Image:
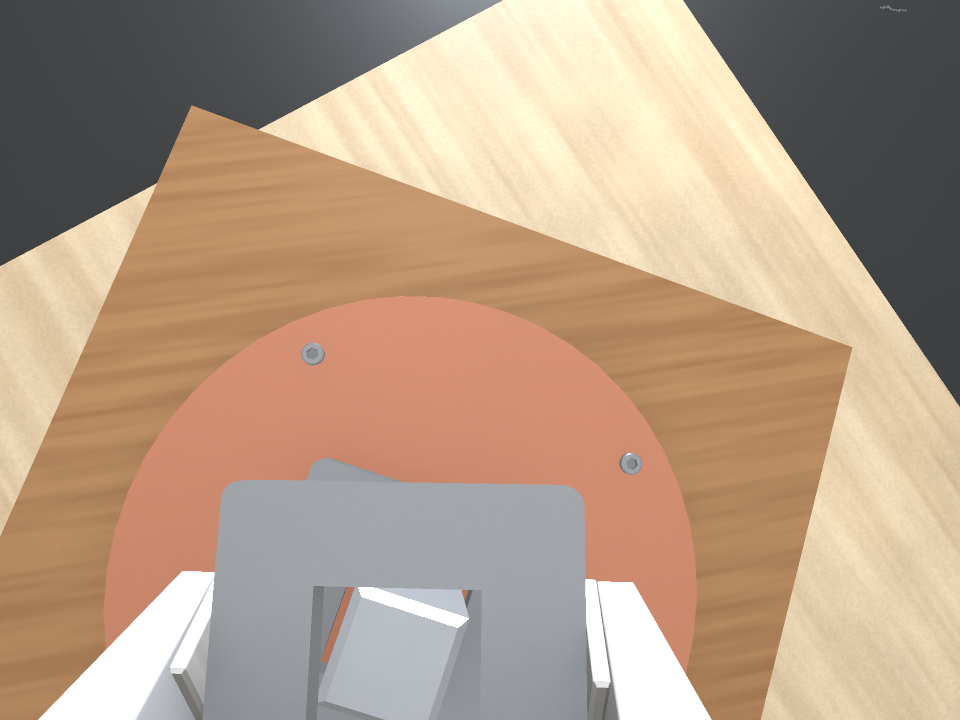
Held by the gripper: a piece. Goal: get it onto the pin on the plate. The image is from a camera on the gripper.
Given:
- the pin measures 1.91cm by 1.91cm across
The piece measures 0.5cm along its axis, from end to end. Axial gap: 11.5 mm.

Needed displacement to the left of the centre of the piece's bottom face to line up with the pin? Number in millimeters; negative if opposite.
1.2
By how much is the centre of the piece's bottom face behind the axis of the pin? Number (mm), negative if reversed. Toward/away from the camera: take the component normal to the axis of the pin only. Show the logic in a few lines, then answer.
Leading end at [400, 666], pin at [392, 663]
Gap along the axis ≈ 11.5 mm
Pushed straight on, it lands at [402, 637]
Its miss has a component of 26.7 px toward the viewer
Scale that way ≈ 6.74 px/mm
Offset = 26.7 / 6.74 = 4.0 mm
Answer: -4.0
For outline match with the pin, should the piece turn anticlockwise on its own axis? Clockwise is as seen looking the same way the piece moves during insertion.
No
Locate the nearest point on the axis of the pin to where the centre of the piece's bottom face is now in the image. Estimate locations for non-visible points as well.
[389, 696]
